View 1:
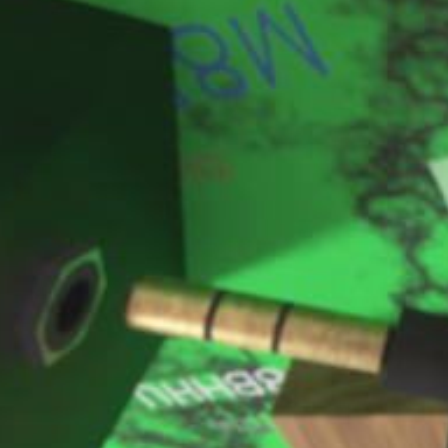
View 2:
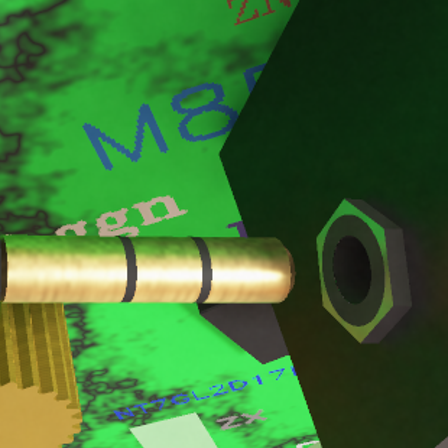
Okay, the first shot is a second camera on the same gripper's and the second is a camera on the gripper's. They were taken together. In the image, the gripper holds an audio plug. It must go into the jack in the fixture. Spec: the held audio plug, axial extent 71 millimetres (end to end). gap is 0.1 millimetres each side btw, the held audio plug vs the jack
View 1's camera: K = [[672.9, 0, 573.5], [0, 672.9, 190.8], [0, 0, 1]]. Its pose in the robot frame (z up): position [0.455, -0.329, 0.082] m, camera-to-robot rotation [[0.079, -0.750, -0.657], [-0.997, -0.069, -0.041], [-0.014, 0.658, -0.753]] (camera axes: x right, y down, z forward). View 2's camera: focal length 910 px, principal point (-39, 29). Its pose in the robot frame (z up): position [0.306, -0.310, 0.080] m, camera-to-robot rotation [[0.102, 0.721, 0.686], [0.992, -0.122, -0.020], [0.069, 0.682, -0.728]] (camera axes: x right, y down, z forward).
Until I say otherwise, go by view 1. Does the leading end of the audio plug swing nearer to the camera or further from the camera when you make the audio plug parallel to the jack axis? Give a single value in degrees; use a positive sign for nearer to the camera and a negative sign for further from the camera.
1.3
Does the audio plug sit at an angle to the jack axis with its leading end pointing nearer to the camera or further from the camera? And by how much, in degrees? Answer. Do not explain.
1.3 degrees further
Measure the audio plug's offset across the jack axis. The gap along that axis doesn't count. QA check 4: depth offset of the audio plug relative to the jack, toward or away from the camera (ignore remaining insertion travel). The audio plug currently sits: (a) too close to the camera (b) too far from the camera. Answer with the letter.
a
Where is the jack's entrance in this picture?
(73, 305)
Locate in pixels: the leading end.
(133, 298)
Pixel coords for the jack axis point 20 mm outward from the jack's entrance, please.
(254, 341)
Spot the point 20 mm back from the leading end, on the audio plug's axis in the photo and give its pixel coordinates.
(309, 332)
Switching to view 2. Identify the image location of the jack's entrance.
(351, 269)
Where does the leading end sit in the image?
(284, 269)
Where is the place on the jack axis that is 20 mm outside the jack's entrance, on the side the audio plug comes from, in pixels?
(160, 265)
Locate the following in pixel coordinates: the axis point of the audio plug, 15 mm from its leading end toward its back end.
(141, 269)
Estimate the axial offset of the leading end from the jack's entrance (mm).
6.0
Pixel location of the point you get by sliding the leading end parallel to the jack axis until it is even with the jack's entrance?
(339, 270)
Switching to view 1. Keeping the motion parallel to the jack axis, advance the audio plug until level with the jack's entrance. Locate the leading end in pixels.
(76, 287)
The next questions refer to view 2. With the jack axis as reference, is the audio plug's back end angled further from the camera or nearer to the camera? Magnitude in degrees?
1.3 degrees further
